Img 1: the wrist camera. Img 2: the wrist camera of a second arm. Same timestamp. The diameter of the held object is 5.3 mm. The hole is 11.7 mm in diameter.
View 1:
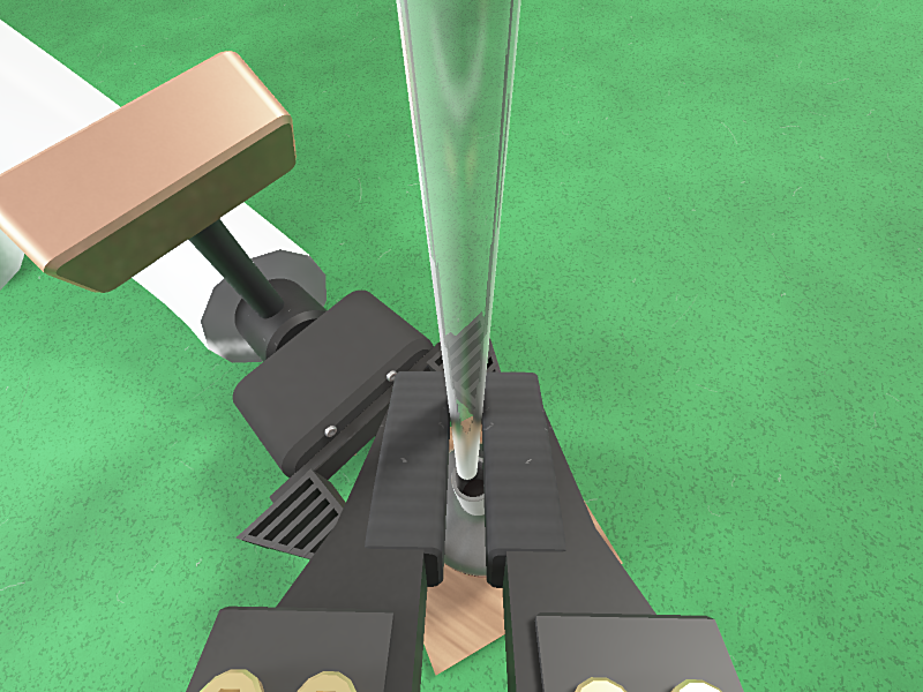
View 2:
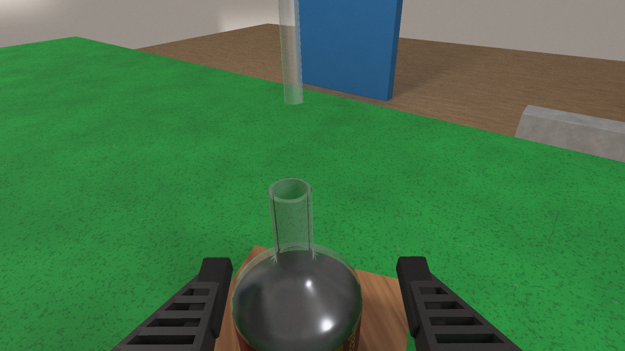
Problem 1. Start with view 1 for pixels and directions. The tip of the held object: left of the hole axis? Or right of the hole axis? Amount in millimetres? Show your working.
Bottom at [467, 469], hole at [473, 478]
Gap along the axis ≈ 28.7 mm
Pushed straight in, it lands at [473, 490]
Its miss has a component of 0.3 px left
Scale that way ≈ 3.12 px/mm
Offset = 0.3 / 3.12 = 0.1 mm
Answer: Left, 0.1 mm
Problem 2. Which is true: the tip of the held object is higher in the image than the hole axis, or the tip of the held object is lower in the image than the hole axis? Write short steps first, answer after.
Bottom at [467, 469], hole at [473, 478]
Gap along the axis ≈ 28.7 mm
Pushed straight in, it lands at [473, 490]
Its miss has a component of 12.0 px down in the image
Scale that way ≈ 3.23 px/mm
Offset = 12.0 / 3.23 = 3.7 mm
Answer: Lower
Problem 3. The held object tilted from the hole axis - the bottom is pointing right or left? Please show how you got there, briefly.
Bottom at [467, 469]
50 mm back along its center line: [466, 411]
If it were straight, that would be at [446, 397]
The difference has a component of 19.3 px right
At about 6.17 px/mm, that's 19.3 / 6.17 = 3.1 mm
Its top leans asin(3.1 / 50) = 4° that way, so its bottom points left
Answer: Left
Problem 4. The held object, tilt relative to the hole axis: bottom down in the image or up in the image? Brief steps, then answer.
Bottom at [467, 469]
50 mm back along its center line: [466, 411]
If it were straight, that would be at [446, 397]
The difference has a component of 13.9 px down in the image
At about 5.85 px/mm, that's 13.9 / 5.85 = 2.4 mm
Its top leans asin(2.4 / 50) = 3° that way, so its bottom points up in the image
Answer: Up
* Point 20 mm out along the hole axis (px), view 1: [469, 462]
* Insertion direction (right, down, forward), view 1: [0.08, 0.49, 0.87]
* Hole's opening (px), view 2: [289, 188]
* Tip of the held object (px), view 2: [294, 101]
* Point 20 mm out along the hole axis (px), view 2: [285, 133]
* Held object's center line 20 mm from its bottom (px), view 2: [289, 26]
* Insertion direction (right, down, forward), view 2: [0.02, 0.84, 0.54]
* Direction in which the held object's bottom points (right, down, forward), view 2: [0.03, 0.88, 0.47]
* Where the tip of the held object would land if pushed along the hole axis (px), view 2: [298, 184]
